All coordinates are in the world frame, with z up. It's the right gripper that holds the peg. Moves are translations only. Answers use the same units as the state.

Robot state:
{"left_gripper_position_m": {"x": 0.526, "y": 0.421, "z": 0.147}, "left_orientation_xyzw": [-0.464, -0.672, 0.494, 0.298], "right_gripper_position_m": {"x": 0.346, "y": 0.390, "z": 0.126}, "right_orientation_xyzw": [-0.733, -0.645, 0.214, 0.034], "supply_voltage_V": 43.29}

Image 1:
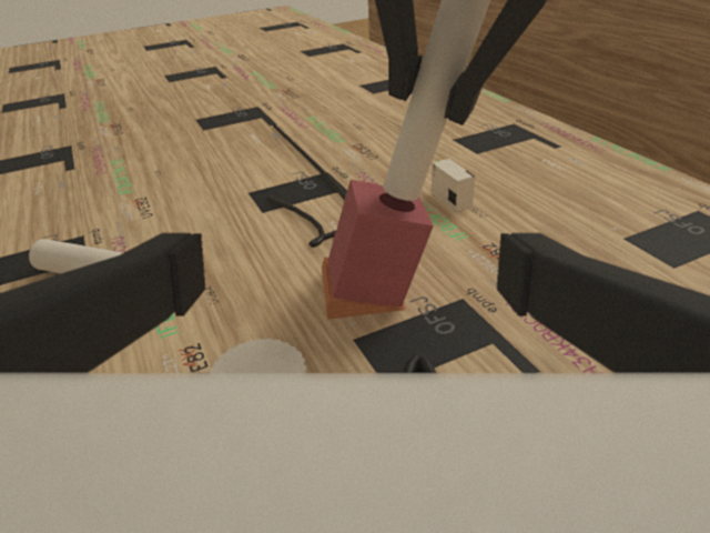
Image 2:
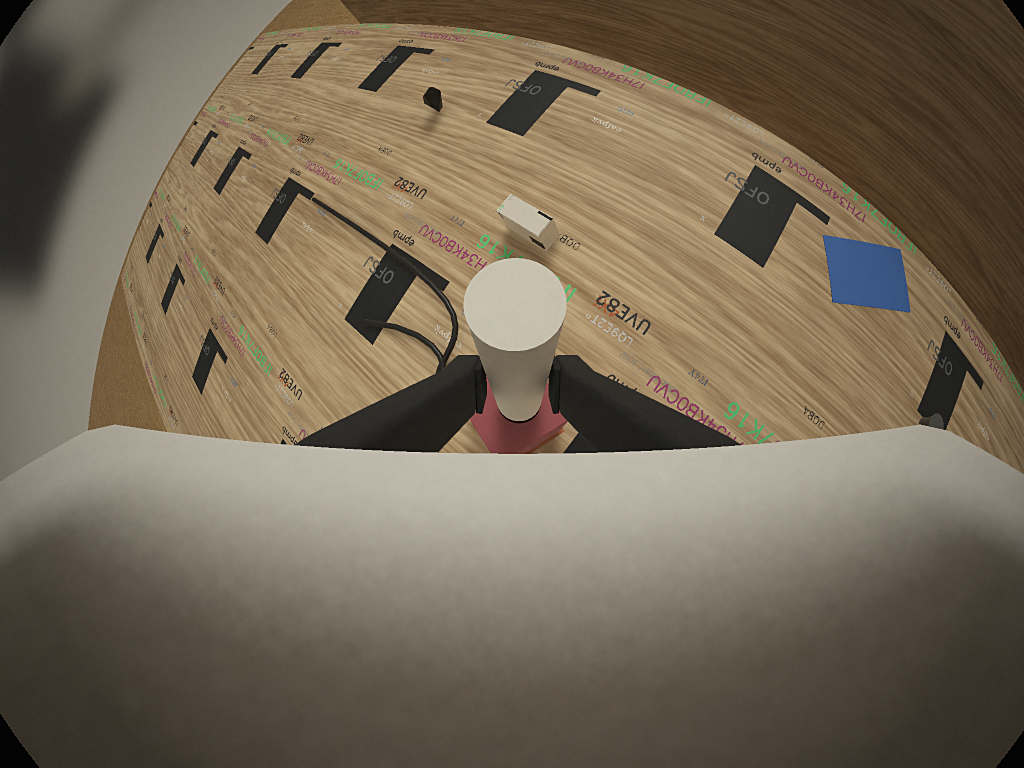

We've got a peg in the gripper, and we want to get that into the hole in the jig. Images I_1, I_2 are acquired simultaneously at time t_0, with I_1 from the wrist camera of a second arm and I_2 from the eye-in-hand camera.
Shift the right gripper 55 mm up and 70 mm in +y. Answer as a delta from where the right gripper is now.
{"x": 0.000, "y": 0.070, "z": 0.055}
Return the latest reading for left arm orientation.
[-0.464, -0.672, 0.494, 0.298]
